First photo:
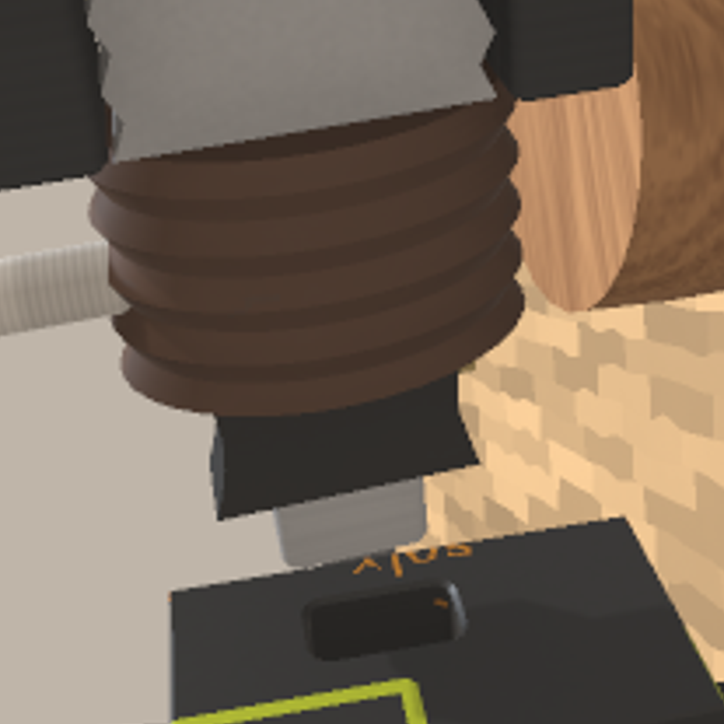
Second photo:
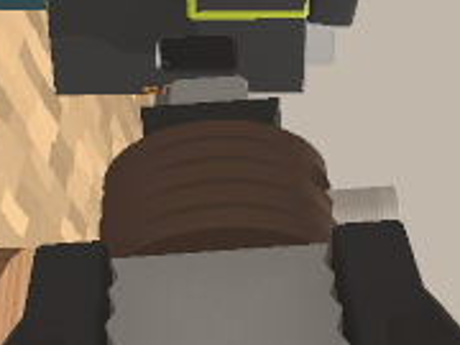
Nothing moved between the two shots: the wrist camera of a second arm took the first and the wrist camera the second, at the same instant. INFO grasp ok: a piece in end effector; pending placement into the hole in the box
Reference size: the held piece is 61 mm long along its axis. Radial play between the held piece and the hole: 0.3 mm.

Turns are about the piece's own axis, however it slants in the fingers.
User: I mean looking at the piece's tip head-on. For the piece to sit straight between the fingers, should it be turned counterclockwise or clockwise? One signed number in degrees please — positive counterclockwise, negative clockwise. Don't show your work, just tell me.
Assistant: 0.0
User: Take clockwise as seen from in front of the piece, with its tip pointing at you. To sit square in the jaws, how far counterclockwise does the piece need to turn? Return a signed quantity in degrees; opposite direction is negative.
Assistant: 0.0
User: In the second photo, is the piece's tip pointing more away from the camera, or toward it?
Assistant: Away
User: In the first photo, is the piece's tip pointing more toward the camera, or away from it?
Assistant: Away
